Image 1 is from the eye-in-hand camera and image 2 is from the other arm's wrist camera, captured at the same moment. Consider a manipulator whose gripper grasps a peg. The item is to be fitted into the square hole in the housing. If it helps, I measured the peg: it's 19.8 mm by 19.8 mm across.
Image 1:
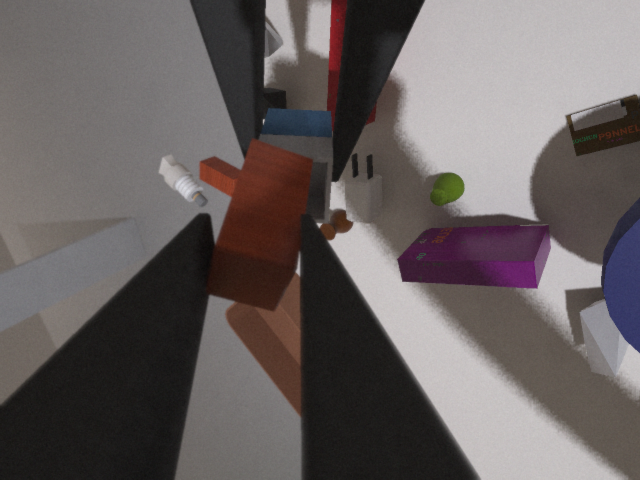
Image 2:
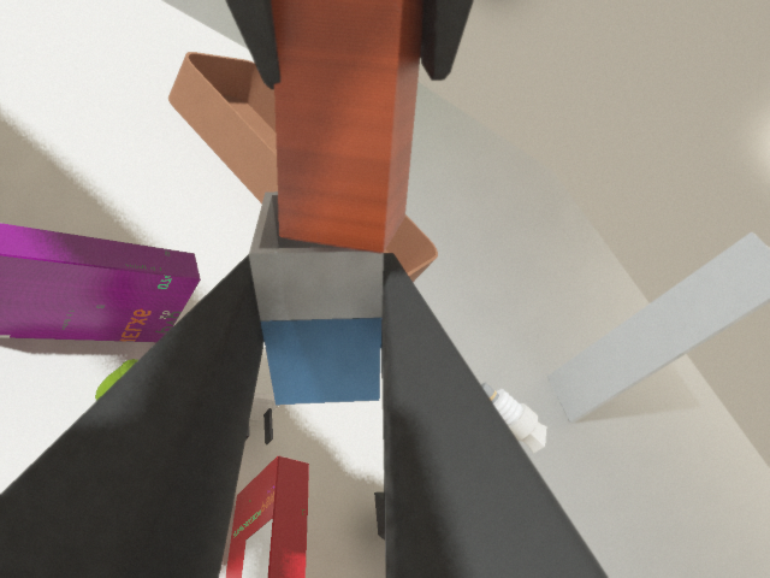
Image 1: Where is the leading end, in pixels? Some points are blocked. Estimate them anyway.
(275, 171)
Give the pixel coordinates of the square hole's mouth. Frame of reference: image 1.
(293, 191)
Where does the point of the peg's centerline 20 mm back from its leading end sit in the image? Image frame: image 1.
(264, 212)
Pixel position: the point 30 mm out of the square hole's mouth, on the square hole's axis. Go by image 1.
(287, 243)
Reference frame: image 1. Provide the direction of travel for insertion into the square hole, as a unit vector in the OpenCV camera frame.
[0.01, -0.60, 0.80]
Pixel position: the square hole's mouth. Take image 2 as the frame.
(319, 218)
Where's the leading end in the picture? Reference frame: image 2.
(346, 228)
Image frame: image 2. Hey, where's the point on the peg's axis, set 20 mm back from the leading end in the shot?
(350, 124)
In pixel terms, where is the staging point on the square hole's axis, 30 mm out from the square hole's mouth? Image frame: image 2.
(308, 70)
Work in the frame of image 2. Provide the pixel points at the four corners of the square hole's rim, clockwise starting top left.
(271, 195), (369, 193), (374, 246), (258, 248)
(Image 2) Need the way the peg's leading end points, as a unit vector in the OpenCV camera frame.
[-0.07, 0.88, 0.47]
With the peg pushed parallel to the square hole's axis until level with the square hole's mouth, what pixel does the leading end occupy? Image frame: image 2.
(346, 239)
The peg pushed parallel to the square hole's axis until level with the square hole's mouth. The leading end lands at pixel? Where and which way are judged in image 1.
(275, 168)
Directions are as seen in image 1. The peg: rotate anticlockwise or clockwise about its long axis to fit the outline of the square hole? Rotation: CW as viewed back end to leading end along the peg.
Anticlockwise
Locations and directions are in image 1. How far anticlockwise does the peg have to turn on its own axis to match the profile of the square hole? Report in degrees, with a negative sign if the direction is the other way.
+18
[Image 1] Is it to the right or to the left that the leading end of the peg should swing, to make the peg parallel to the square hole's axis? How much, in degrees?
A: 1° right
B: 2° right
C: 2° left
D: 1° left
C
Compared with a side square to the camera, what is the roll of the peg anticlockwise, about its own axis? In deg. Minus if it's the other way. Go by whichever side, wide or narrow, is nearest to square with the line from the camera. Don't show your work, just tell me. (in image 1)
-4
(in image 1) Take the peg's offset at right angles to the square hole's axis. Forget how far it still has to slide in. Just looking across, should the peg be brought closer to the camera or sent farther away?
farther away
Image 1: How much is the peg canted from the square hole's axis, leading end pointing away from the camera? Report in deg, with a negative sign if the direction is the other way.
-10
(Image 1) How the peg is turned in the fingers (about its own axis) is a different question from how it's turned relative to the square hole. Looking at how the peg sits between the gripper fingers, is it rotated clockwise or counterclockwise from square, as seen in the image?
Clockwise
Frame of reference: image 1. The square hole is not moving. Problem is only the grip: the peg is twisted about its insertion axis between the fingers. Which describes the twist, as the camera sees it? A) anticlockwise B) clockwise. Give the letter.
B
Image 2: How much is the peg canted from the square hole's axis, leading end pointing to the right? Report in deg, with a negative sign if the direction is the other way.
-4
